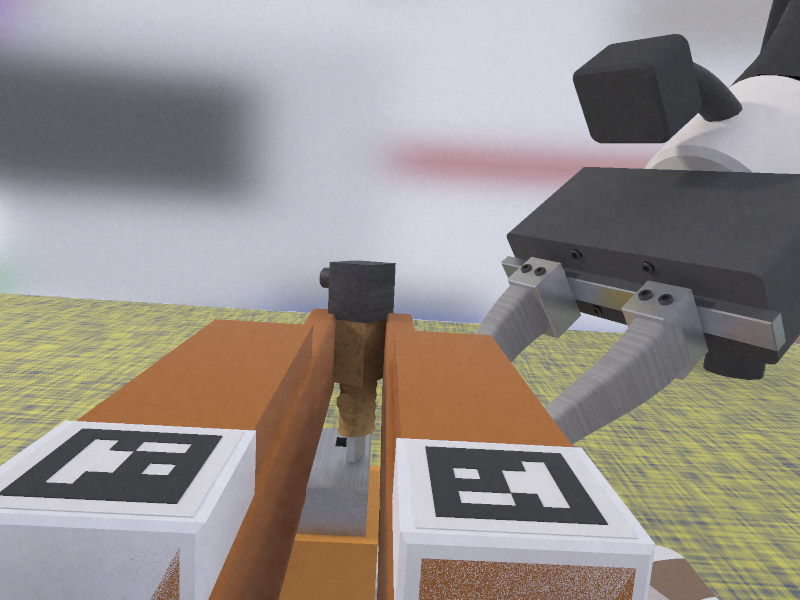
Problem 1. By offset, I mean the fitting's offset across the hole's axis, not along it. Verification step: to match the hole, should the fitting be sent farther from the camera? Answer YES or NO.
YES
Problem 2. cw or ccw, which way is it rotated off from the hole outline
cw
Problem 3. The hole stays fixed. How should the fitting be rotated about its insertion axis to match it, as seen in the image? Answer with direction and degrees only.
counterclockwise 26 degrees
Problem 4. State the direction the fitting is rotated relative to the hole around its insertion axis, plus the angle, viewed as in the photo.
clockwise, 26°
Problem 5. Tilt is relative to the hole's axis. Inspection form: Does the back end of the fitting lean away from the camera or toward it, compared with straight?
The back end leans 3° away from the camera.
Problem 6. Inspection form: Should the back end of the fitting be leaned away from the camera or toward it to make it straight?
The back end should be leaned 3° toward the camera.
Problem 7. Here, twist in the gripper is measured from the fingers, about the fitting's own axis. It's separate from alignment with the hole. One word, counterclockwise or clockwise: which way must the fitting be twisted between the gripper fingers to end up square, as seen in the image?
counterclockwise
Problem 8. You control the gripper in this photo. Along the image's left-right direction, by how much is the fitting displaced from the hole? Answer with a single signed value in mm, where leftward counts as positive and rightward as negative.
-3.6 mm
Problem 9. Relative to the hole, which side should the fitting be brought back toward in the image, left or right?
Left
